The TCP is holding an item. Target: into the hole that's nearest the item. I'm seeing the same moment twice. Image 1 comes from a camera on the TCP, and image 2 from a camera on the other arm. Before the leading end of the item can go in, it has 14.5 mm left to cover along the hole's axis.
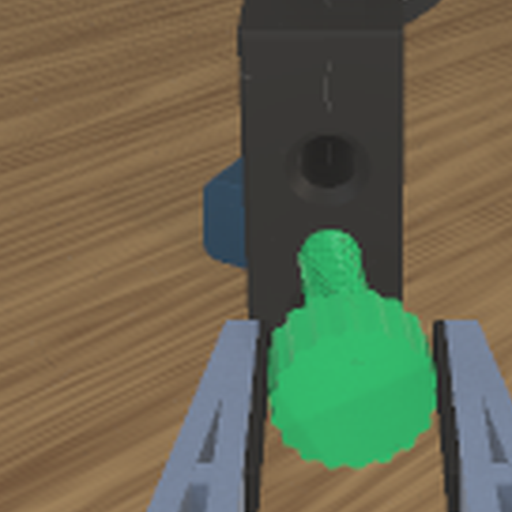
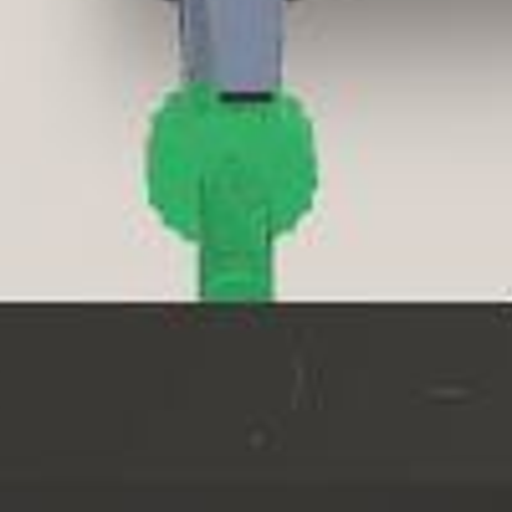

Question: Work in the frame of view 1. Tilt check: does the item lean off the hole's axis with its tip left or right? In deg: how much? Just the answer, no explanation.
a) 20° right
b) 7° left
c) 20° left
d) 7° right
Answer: b
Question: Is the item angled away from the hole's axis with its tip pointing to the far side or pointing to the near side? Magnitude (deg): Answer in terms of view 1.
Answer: 0°
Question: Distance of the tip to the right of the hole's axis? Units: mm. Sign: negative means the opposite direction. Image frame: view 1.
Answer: +0.4
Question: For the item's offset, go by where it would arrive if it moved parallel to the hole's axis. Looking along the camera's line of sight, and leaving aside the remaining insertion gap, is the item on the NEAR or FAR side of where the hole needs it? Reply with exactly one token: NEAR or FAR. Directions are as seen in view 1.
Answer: FAR
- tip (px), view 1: (328, 254)
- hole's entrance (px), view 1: (327, 168)
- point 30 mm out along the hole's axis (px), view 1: (324, 294)
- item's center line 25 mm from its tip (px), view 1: (351, 378)
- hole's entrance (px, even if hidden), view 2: (289, 396)
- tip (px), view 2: (236, 307)
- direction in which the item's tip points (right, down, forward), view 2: [0.01, 0.45, -0.90]
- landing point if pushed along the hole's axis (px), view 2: (239, 394)
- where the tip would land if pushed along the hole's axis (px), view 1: (330, 196)
